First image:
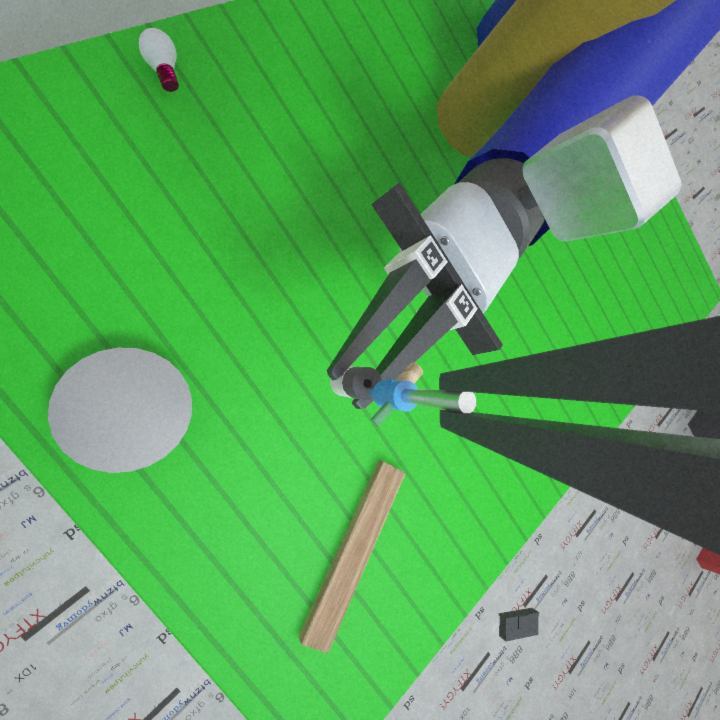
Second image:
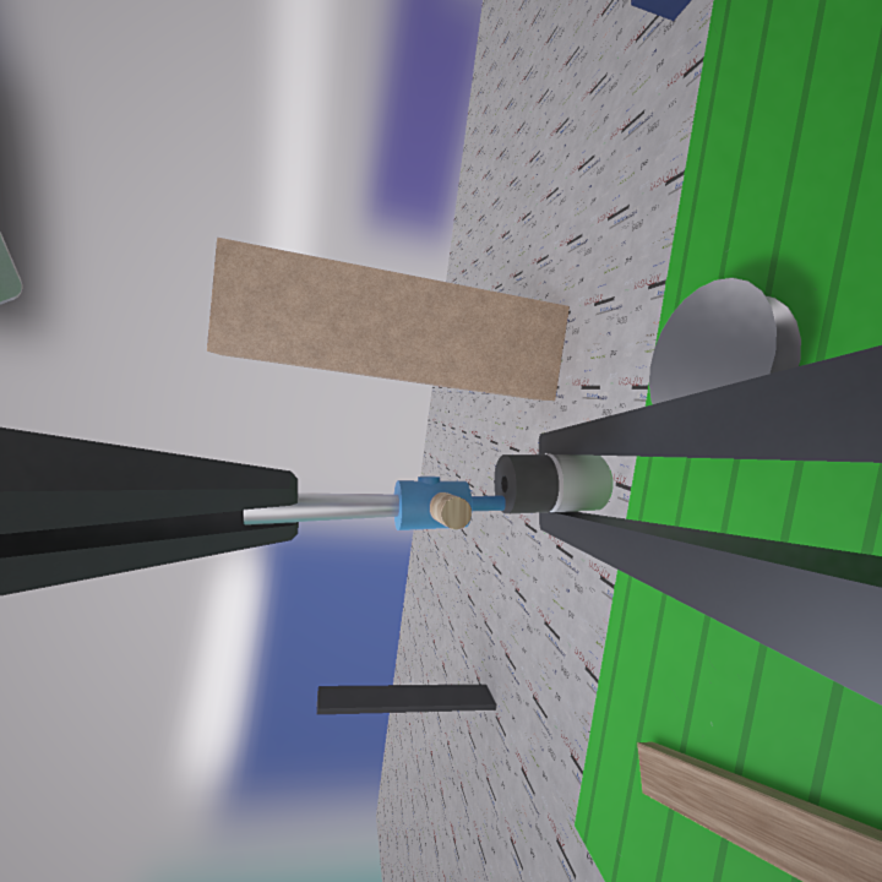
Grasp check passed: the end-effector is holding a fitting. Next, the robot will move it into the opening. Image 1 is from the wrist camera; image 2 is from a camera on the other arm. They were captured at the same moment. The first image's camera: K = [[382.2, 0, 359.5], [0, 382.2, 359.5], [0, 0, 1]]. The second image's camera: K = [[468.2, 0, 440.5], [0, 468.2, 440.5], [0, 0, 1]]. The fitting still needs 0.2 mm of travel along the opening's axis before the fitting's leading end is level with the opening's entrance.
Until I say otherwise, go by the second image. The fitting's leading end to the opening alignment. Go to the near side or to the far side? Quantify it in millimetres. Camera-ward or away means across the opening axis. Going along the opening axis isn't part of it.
near side, 1 mm
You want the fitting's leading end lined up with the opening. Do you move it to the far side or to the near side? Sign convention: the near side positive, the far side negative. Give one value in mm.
+1
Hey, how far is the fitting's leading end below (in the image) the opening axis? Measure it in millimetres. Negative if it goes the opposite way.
+4
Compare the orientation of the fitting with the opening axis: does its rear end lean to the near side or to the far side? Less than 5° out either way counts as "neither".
neither
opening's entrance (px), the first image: (367, 383)
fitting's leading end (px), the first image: (373, 392)
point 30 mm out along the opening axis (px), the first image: (408, 387)
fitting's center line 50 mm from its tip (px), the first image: (452, 400)
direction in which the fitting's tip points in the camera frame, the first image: [-0.45, 0.03, 0.89]
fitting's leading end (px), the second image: (502, 503)
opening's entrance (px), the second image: (504, 484)
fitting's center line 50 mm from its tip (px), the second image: (279, 507)
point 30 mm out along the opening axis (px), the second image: (376, 487)
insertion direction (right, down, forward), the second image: [0.97, 0.00, 0.25]
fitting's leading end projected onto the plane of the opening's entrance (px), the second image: (503, 503)
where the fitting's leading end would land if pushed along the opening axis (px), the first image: (372, 392)
